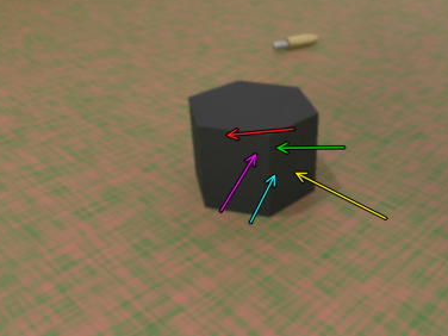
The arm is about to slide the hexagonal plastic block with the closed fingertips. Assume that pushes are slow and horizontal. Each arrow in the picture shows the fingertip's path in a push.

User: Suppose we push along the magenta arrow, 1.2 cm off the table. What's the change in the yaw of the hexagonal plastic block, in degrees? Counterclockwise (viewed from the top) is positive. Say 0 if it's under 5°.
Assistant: 0
